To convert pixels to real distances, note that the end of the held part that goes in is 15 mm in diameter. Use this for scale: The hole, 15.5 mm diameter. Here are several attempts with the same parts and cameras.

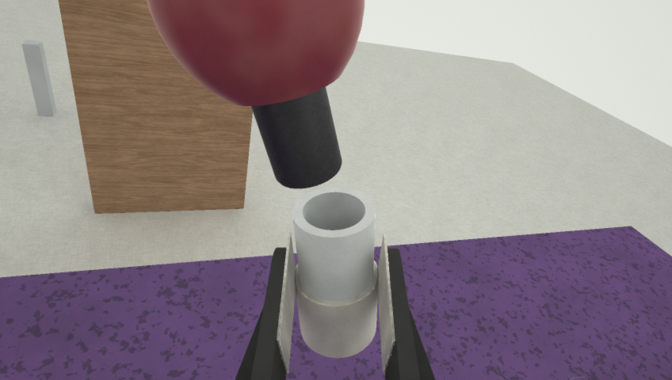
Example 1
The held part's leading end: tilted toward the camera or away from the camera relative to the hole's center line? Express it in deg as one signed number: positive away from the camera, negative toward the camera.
-1

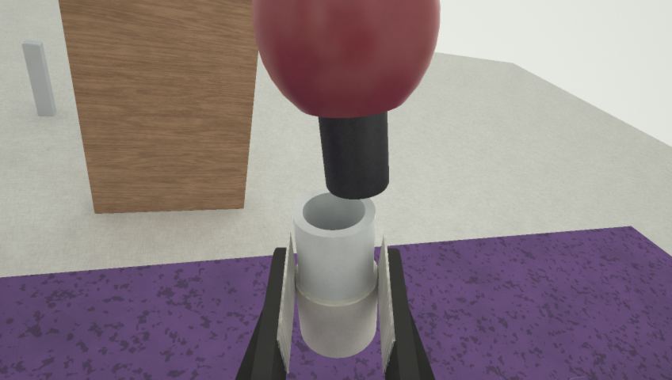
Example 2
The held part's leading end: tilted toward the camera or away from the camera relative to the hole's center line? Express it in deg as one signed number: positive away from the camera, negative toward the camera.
-5
